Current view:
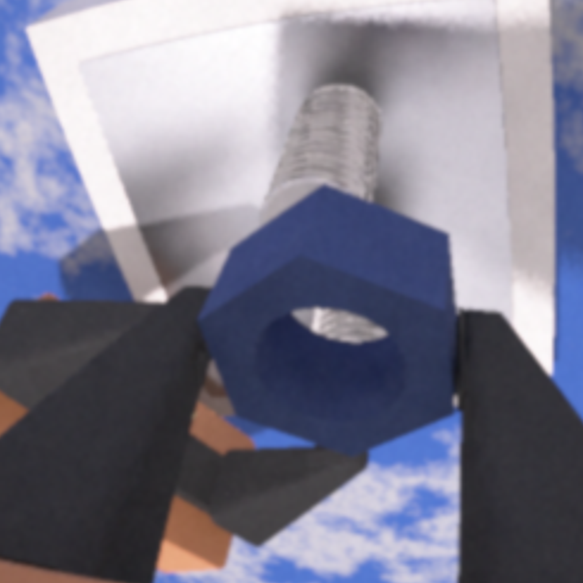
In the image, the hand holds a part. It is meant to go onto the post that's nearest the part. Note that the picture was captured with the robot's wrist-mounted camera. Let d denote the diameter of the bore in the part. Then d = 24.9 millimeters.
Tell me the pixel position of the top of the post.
(313, 226)

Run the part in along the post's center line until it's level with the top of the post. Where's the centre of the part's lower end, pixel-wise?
(359, 210)

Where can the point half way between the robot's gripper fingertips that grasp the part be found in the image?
(341, 307)

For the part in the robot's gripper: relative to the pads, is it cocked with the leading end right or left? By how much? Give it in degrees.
right, 3°

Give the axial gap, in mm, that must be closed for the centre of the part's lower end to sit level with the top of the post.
26.8 mm

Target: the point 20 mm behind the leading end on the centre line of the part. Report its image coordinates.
(329, 367)

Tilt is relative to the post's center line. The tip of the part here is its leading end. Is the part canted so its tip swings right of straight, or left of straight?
Right

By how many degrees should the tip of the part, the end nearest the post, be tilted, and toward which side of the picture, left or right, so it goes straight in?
3° to the left

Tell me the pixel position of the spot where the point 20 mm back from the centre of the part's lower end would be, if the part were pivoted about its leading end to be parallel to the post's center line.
(335, 367)

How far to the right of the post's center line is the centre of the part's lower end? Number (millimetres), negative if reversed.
+9.0

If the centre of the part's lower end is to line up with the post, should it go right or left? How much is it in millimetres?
left, 9.0 mm

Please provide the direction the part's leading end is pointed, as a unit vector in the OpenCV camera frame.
[0.12, -0.68, 0.72]

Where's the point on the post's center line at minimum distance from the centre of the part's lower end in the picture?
(294, 306)

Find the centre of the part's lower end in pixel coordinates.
(347, 289)

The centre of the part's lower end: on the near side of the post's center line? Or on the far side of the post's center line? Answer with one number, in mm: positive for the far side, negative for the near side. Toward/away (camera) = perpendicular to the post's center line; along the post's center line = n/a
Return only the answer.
-6.4

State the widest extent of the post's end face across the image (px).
101 px

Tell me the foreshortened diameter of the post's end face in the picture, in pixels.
83 px
